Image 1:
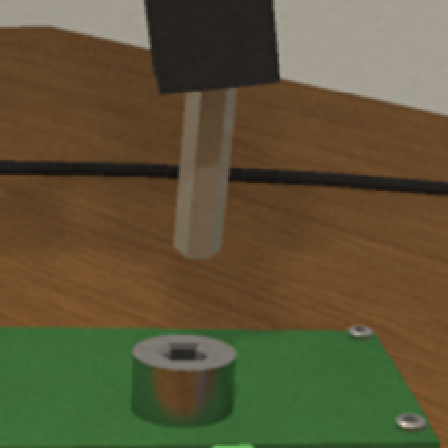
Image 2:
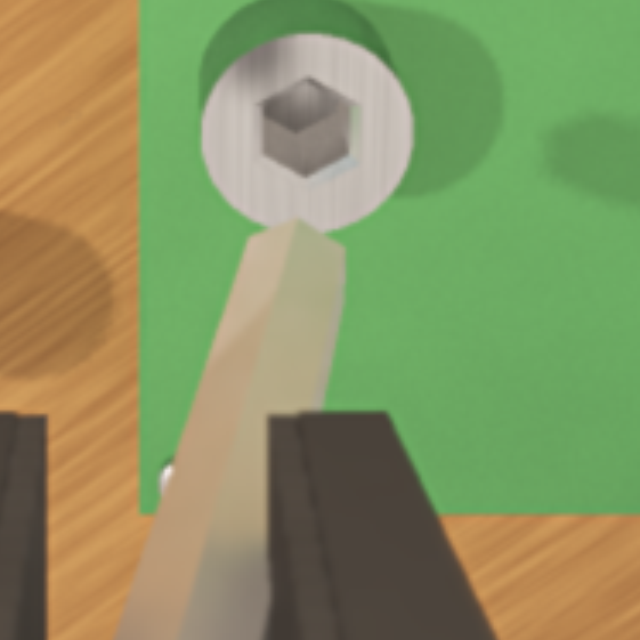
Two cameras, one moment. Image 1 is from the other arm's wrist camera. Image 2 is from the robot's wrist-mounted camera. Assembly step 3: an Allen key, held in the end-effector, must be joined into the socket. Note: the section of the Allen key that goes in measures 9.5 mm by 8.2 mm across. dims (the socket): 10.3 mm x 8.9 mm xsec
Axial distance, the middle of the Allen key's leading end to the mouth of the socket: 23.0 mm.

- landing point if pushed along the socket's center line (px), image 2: x=276, y=145
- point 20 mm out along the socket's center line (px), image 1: x=189, y=260
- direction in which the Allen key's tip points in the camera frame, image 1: [-0.16, 0.88, 0.45]
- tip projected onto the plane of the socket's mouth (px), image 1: x=191, y=357
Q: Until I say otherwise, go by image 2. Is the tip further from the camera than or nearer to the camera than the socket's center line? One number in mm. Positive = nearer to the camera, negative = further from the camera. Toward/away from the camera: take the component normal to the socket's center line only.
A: -1
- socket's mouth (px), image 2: x=307, y=134
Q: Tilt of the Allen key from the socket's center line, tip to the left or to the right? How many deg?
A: right, 13°
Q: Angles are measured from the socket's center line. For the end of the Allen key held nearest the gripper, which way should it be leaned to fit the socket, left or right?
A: right
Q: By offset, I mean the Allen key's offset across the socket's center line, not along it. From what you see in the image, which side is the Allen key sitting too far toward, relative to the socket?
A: The left
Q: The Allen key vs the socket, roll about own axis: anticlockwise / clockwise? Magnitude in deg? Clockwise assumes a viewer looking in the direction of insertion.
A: 0°
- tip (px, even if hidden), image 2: x=297, y=264
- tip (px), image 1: x=197, y=250
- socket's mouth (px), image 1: x=185, y=352
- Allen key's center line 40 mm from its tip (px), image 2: x=205, y=606
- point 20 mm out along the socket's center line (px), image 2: x=329, y=234
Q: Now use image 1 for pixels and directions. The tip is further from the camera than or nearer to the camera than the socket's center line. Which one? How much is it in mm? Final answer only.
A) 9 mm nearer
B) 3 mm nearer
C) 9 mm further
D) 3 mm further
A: B
